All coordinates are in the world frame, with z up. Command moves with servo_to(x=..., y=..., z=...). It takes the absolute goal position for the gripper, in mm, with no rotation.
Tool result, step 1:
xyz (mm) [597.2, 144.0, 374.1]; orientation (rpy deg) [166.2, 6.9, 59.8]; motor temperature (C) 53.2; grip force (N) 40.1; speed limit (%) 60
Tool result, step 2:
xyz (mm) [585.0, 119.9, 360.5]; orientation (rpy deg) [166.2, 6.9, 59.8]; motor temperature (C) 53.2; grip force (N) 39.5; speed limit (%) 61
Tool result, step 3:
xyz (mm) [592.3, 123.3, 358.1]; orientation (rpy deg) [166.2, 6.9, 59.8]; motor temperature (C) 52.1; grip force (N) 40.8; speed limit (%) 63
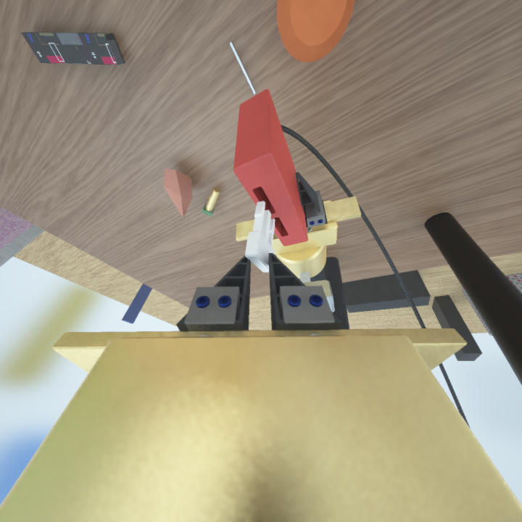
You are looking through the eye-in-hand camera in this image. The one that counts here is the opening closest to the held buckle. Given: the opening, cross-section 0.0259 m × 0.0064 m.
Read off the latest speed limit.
63%

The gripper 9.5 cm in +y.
servo_to(x=592.3, y=218.3, z=358.1)
